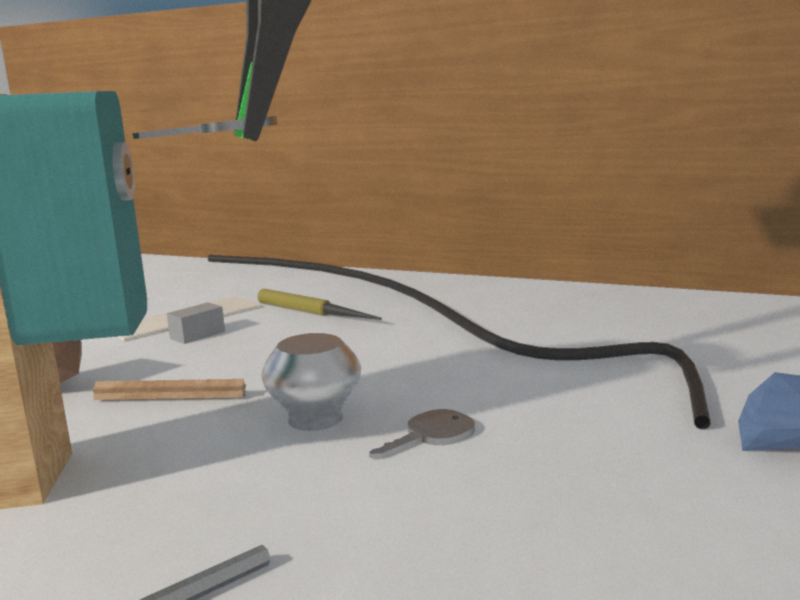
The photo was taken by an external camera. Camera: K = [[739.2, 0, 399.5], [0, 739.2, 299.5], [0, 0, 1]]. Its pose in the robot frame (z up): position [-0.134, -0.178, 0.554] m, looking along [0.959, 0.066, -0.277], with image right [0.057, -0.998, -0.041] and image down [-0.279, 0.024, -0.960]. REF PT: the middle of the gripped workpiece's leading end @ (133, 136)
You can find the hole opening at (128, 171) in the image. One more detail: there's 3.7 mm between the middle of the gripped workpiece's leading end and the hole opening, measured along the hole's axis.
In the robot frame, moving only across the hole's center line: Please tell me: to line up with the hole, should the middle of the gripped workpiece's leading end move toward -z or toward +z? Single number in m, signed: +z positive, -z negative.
-0.012

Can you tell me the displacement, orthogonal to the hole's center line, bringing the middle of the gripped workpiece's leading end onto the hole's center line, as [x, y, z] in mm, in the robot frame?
[0.8, 0.2, -12.3]

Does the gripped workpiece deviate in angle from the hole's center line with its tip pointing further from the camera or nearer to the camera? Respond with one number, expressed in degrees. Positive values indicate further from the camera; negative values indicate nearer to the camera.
+6

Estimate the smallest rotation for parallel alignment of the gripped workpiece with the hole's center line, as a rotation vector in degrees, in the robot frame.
[4, 1, 6]

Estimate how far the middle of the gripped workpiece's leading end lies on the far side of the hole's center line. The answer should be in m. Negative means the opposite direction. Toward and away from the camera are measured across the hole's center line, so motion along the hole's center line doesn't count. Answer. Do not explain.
-0.002

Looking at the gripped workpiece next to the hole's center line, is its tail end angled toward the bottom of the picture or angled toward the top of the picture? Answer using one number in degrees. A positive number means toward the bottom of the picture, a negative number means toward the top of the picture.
-3
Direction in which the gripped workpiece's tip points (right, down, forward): [-0.99, 0.12, -0.02]
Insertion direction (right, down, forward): [-0.99, 0.08, -0.14]
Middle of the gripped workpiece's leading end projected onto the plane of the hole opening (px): (122, 136)
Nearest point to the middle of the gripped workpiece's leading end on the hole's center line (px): (138, 170)
